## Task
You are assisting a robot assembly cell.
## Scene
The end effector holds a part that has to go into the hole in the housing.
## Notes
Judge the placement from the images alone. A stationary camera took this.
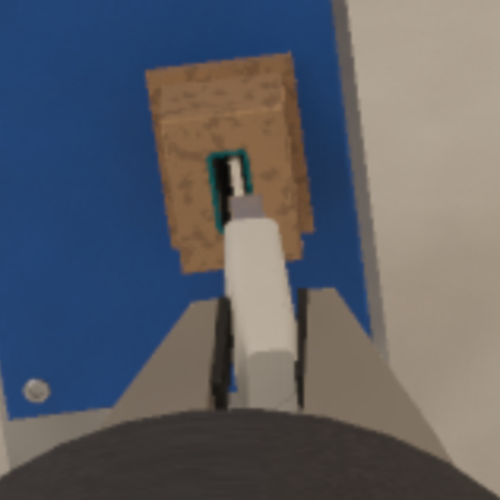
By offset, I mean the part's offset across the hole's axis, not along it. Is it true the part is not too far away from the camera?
No

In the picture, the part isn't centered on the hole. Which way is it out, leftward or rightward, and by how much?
Rightward, 2 mm

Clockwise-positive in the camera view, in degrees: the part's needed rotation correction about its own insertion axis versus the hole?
-6°

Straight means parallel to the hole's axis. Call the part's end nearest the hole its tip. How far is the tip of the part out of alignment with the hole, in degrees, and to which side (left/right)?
3 degrees, left

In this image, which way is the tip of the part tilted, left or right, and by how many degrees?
Left, 3 degrees

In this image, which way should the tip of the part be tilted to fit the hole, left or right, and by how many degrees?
Right, 3 degrees

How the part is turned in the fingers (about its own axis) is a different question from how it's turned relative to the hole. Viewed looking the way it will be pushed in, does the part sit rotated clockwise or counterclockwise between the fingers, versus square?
clockwise

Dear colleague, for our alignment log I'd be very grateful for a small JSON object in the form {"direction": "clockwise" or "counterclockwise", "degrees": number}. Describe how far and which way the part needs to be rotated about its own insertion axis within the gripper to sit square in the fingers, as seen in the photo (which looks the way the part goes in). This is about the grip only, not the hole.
{"direction": "counterclockwise", "degrees": 6}

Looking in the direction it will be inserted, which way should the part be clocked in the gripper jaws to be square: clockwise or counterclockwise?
Counterclockwise
